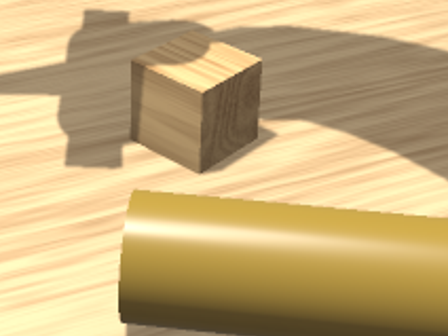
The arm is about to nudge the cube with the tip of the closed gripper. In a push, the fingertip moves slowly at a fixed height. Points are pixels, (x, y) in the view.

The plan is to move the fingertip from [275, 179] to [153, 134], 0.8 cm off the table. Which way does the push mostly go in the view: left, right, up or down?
left

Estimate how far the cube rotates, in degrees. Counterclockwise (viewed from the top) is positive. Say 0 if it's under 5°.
-46
